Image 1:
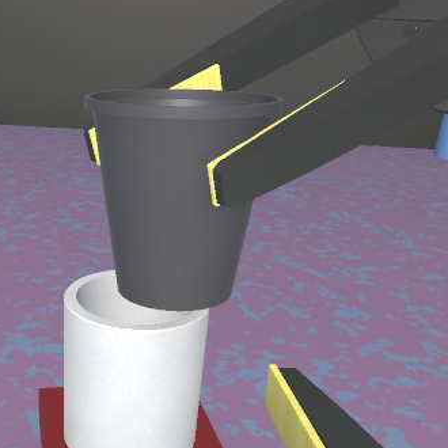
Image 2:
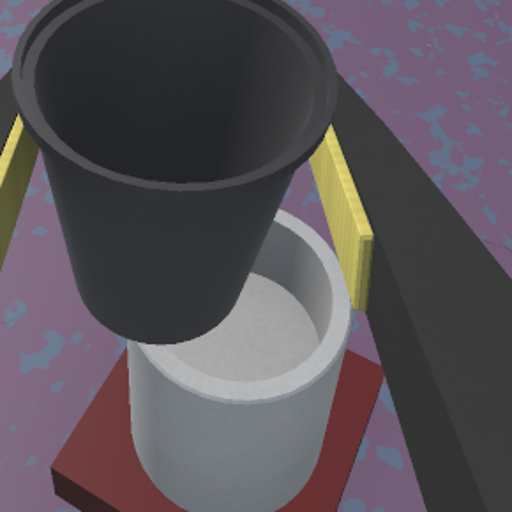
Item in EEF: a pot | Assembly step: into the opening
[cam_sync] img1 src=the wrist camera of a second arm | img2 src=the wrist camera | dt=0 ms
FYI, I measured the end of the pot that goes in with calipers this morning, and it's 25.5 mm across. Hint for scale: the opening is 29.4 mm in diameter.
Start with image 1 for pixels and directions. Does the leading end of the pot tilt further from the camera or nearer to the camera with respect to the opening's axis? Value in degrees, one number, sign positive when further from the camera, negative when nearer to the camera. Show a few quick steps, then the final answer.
Leading end at (174,288)
30 mm back along its center line: (180,152)
If it were straight, that would be at (185,154)
The difference has a component of 1.1 px further from the camera
At about 1.03 px/mm, that's 1.1 / 1.03 = 1.1 mm
Its back end leans asin(1.1 / 30) = 2° that way, so its leading end points nearer to the camera
Final answer: -2

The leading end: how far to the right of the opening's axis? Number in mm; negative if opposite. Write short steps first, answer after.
Leading end at (174,288), opening at (136,296)
Gap along the axis ≈ 6.8 mm
Pushed straight in, it lands at (172,315)
Its miss has a component of 36.6 px to the right
Scale that way ≈ 4.24 px/mm
Offset = 36.6 / 4.24 = 8.6 mm
Final answer: +8.6

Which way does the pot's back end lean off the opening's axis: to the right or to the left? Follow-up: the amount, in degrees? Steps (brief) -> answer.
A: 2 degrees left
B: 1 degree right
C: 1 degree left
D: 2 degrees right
Leading end at (174,288)
30 mm back along its center line: (180,152)
If it were straight, that would be at (185,154)
The difference has a component of 5.5 px to the left
At about 4.89 px/mm, that's 5.5 / 4.89 = 1.1 mm
Its back end leans asin(1.1 / 30) = 2° that way, so its leading end points to the right
Final answer: A

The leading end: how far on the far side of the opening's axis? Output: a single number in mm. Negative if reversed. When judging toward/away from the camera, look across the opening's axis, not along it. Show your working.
Image 1: leading end at (174,288), opening at (136,296)
Image 2: leading end at (159,264), opening at (238,289)
Let g be the gap along the axis, d the offset away from image 1's camera, and s the offset to the right in image 1
s ≈ 8.6 mm
In image 1 it looks 2.4 mm out along the axis: 0.91 g + 0.42 d - 0.01 s = 2.4
In image 2 it looks -12.1 mm across the axis (right is positive): 0.82 d - 0.57 s = -12.1
Solving: g = 6.8 mm, d = -8.8 mm
Final answer: -8.8
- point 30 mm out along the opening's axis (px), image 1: (143,174)
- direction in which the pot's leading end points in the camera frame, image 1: [-0.01, 0.92, 0.39]
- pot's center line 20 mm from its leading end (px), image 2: (166,177)
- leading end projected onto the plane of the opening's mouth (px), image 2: (159,290)
